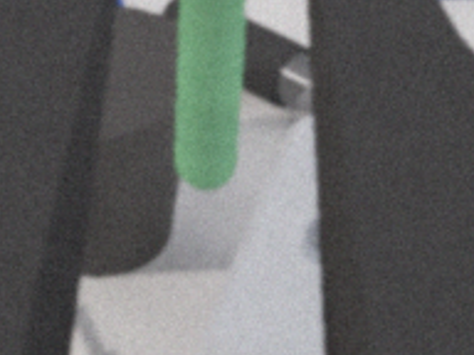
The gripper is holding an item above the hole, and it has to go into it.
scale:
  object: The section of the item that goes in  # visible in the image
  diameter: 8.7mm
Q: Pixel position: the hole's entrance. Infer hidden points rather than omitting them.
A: (334, 234)
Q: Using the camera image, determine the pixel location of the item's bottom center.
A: (205, 183)
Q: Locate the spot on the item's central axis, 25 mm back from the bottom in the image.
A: (211, 36)
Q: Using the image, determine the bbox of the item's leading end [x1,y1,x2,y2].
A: [191, 174, 219, 192]
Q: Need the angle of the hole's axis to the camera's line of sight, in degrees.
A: 47°
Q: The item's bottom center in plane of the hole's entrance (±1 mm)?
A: No
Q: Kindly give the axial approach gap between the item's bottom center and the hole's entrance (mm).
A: 16 mm
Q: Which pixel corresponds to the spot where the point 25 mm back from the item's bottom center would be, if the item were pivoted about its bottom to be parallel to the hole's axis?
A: (197, 37)
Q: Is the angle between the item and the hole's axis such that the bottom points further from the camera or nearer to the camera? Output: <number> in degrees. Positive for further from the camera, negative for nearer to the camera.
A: -1
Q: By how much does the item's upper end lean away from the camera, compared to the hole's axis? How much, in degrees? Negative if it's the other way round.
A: 1
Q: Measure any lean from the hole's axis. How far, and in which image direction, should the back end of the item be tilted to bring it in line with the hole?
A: 4° to the left
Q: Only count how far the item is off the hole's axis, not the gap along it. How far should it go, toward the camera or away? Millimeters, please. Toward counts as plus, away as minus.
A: -7 mm
